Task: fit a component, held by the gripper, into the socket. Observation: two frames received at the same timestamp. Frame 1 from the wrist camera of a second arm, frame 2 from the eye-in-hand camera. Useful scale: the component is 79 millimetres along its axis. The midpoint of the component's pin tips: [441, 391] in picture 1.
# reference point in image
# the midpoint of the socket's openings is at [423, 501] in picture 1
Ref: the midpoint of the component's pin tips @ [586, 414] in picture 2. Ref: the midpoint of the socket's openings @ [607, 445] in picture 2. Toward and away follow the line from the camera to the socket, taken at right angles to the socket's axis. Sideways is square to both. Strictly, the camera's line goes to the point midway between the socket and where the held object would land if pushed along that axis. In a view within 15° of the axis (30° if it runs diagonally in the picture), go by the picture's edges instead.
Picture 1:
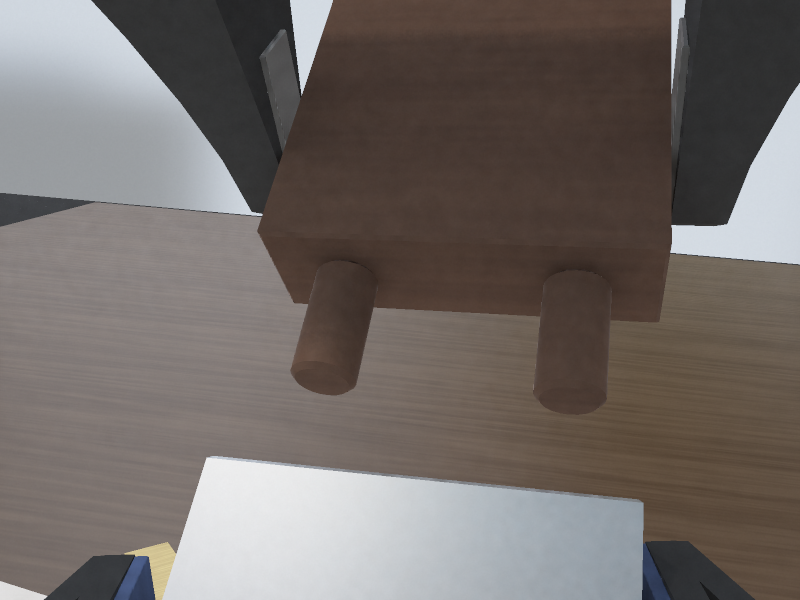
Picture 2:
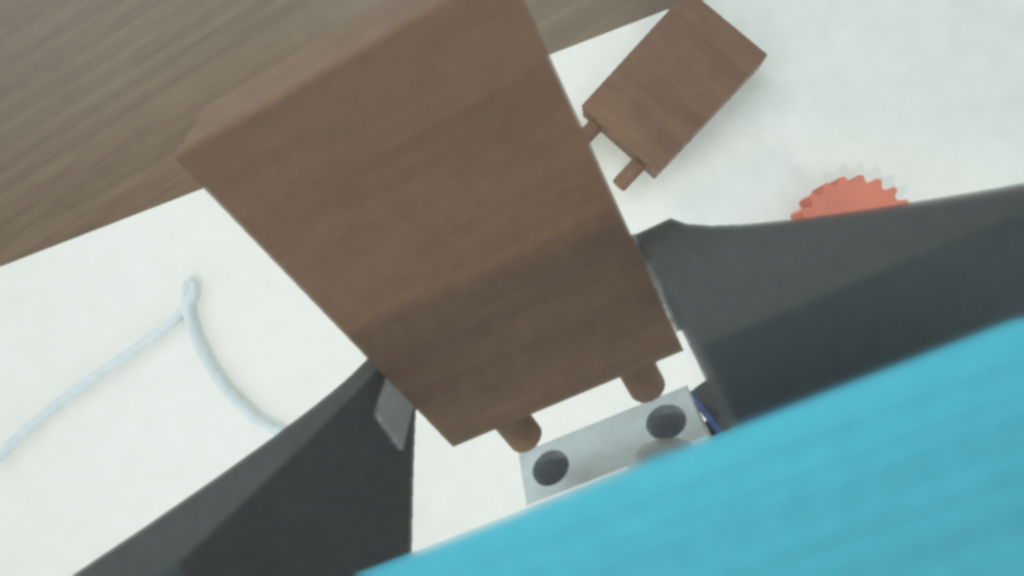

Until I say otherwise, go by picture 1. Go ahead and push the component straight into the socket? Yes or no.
Yes. It's lined up and straight, so guide it straight in.

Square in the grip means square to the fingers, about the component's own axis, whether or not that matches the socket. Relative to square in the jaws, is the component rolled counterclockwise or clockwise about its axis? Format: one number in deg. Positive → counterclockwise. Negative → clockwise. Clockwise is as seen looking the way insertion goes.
0.0

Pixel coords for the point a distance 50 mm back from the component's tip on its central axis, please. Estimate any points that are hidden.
[495, 55]

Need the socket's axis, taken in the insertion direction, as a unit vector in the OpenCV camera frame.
[-0.17, 0.83, -0.52]

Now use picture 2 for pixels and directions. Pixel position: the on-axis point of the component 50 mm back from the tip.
[458, 225]

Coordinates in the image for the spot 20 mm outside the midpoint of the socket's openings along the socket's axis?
[569, 388]

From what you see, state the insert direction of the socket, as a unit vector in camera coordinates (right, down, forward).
[0.44, 0.67, 0.60]

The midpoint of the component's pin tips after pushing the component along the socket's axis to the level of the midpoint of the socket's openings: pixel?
[607, 445]

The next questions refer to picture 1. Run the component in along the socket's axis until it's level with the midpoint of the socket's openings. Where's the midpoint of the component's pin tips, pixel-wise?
[423, 501]
